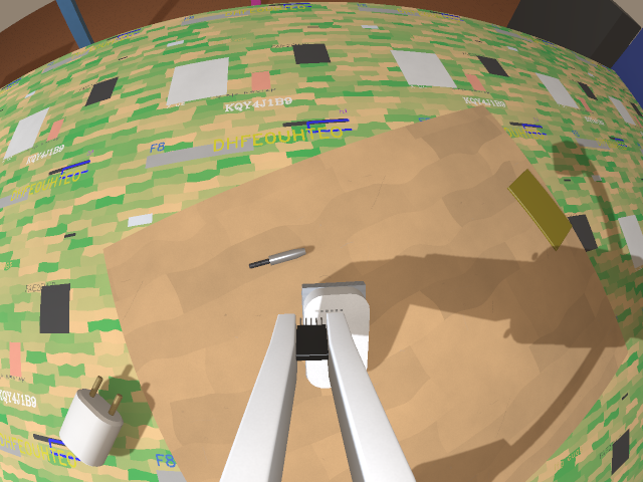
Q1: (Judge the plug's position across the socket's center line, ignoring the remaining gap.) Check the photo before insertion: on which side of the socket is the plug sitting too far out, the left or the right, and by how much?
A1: The left, 11 mm

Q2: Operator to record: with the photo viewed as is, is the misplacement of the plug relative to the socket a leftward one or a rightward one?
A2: Leftward

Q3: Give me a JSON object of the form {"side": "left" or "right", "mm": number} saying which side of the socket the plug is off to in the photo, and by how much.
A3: {"side": "left", "mm": 11}

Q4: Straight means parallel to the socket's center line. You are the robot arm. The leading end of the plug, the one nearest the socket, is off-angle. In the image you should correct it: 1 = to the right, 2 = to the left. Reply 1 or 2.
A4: 2

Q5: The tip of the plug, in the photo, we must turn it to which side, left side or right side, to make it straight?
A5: left

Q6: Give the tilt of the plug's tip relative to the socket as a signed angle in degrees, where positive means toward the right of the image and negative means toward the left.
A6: +5°

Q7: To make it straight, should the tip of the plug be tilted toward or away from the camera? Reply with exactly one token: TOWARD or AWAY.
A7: AWAY

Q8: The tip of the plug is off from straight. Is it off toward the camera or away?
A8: toward
